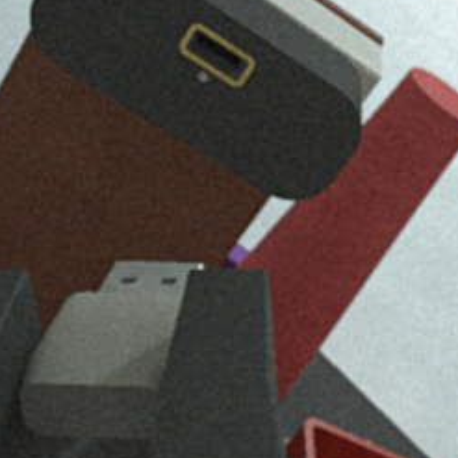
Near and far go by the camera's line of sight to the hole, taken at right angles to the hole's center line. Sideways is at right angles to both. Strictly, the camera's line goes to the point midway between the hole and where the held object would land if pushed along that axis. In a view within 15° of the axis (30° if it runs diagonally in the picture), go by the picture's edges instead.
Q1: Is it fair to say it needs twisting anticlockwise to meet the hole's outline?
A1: No
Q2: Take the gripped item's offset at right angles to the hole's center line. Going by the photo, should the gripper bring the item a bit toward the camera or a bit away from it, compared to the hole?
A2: A bit toward the camera, 1.9 mm.
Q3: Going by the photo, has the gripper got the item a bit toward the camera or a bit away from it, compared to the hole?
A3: A bit away from the camera, 1.9 mm.
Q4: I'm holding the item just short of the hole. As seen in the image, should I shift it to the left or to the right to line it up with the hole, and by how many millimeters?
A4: To the left, 2.1 mm
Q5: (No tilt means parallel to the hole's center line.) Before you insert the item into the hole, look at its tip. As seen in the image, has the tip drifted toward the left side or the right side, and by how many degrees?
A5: The right side, 5 degrees
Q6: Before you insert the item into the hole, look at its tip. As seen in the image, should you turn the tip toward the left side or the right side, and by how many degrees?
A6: The left side, 5 degrees
